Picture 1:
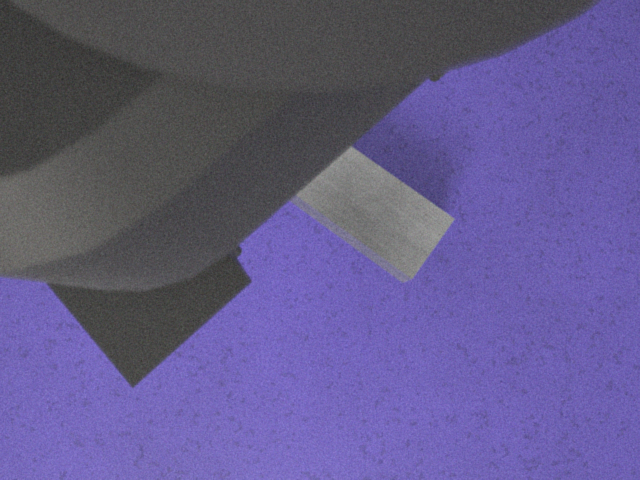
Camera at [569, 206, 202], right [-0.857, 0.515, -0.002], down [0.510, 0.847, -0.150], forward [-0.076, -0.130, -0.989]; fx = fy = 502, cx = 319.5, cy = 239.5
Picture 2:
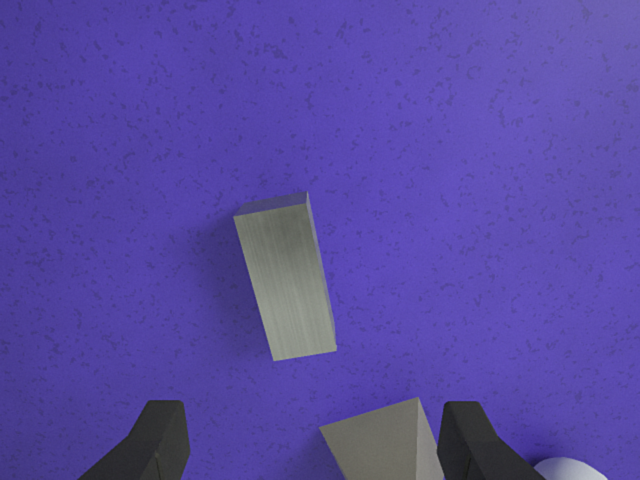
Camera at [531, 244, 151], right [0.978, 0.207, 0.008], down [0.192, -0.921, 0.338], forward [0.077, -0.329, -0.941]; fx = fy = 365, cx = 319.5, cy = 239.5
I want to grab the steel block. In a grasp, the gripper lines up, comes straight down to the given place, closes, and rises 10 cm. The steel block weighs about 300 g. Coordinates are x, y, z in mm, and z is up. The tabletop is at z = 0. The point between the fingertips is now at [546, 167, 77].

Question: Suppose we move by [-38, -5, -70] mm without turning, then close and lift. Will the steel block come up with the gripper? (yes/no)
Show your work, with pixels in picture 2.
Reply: Open fingertips: [153, 291] and [304, 292]
Their height above the table: 8 mm
Way in: a finger hits the steel block at [306, 327].
Answer: no
